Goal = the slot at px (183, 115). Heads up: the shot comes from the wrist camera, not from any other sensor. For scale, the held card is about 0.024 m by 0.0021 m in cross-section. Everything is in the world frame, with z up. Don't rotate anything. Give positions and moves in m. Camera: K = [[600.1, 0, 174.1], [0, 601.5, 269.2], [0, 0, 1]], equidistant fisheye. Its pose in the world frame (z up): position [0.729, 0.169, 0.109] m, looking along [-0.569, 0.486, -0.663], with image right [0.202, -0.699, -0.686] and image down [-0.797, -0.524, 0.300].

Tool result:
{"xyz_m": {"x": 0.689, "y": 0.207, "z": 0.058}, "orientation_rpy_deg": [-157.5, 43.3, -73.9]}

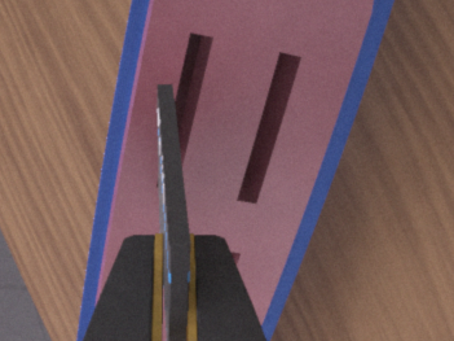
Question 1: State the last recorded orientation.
[-157.5, 43.3, -73.9]

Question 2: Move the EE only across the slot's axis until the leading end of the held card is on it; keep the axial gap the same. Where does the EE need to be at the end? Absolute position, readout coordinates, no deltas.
{"x": 0.695, "y": 0.206, "z": 0.057}
